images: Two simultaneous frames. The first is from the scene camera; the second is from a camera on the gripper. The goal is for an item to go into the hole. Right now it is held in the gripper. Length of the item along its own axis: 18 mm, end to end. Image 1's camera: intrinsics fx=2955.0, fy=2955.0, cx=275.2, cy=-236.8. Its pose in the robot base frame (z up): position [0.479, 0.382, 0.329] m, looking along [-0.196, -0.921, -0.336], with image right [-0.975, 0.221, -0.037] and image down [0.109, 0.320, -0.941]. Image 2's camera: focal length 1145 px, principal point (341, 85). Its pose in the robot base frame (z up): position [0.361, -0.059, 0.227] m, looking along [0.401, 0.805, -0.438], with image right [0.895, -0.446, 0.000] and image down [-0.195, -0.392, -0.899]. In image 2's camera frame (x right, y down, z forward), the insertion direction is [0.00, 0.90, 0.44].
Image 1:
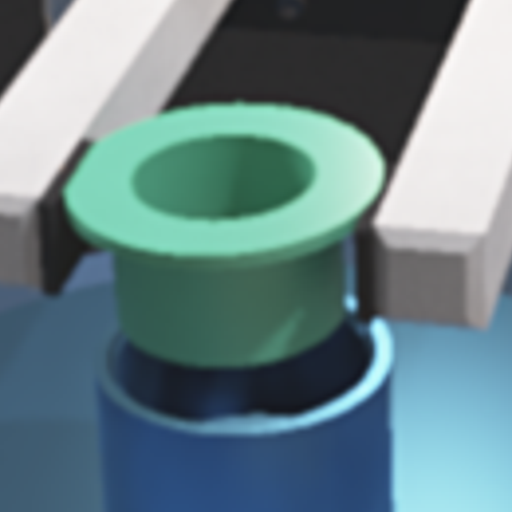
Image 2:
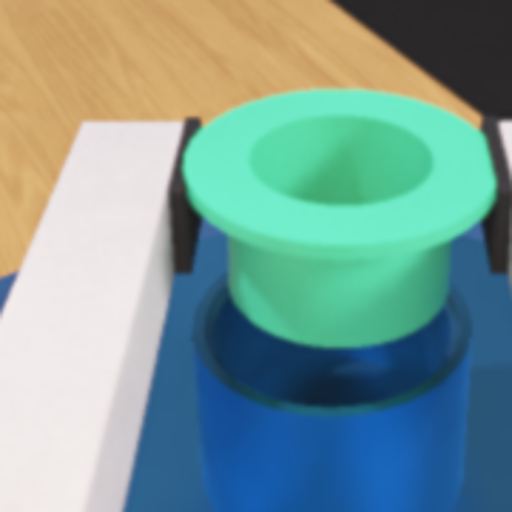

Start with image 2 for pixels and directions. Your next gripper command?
It's lined up and straight, so slide it straight in.
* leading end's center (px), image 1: (232, 305)
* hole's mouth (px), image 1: (242, 352)
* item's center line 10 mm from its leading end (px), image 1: (227, 236)
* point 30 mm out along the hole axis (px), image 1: (232, 142)
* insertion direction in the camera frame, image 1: [0.04, 0.94, 0.34]
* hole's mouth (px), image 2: (332, 319)
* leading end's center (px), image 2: (339, 277)
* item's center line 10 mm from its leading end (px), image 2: (340, 213)
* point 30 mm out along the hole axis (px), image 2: (331, 126)
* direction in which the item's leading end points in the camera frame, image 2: [-0.02, 0.90, 0.44]
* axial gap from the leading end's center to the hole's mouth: 7 mm
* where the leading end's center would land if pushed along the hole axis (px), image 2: (339, 318)
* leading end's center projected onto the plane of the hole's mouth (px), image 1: (234, 352)

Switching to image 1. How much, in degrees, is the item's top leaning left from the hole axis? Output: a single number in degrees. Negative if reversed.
1
